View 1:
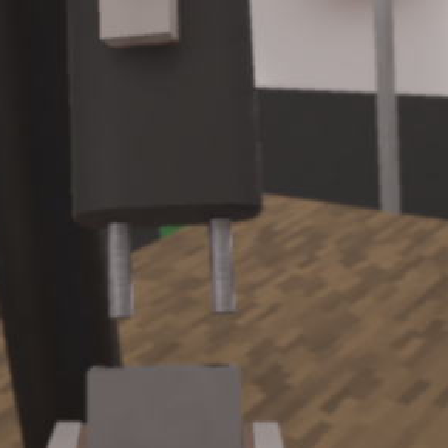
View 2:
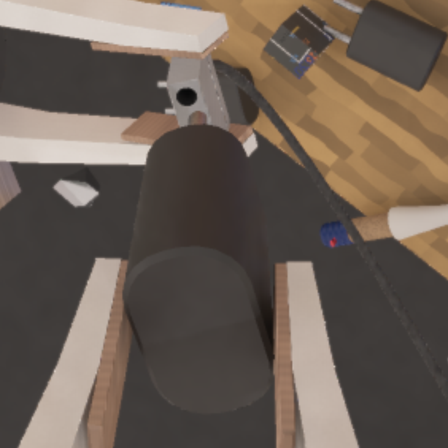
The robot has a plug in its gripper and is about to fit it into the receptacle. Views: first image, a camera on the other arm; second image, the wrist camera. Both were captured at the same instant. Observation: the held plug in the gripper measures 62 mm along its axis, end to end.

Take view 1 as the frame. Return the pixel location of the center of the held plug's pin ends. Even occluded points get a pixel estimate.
(173, 316)
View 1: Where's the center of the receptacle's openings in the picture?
(164, 366)
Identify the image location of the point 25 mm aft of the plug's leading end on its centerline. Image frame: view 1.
(167, 184)
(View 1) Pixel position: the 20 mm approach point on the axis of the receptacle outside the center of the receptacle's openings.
(162, 256)
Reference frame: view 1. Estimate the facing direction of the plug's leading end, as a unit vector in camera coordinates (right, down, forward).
[0.05, 0.99, -0.16]
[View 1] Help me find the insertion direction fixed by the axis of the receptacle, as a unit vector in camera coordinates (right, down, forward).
[0.02, 0.99, -0.13]
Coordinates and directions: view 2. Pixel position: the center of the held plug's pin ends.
(209, 153)
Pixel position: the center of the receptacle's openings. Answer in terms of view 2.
(197, 130)
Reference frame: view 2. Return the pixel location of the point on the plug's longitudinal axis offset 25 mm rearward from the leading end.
(206, 213)
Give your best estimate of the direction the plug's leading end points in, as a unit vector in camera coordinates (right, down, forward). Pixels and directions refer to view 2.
[0.00, -0.39, 0.92]
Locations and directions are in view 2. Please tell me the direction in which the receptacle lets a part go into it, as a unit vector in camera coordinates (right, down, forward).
[0.02, -0.42, 0.91]
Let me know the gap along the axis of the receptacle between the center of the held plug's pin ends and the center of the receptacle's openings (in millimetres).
9.0
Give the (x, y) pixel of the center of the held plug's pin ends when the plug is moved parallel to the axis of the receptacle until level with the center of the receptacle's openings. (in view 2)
(210, 133)
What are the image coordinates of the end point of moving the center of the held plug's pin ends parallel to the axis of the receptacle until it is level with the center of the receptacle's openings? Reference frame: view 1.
(173, 365)
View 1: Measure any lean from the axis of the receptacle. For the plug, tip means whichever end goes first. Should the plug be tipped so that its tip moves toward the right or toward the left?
Its tip should move toward the left.
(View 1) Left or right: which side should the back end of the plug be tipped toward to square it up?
Right
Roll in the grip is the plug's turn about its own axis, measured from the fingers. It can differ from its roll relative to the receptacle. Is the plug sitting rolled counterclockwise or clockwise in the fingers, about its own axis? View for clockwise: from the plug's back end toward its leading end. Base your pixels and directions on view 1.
Counterclockwise
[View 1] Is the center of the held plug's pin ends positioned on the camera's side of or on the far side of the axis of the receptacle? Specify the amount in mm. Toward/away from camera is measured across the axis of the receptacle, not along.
2.9 mm to the far side
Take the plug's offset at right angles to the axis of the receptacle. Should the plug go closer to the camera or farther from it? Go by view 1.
Closer
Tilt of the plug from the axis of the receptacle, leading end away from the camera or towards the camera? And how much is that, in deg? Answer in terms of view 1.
2° towards
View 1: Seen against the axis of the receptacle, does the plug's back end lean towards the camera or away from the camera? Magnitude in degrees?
2° away
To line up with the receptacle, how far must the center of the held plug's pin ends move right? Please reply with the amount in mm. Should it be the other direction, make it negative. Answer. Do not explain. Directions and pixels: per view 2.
-3.3
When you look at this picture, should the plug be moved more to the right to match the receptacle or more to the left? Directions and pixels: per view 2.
left
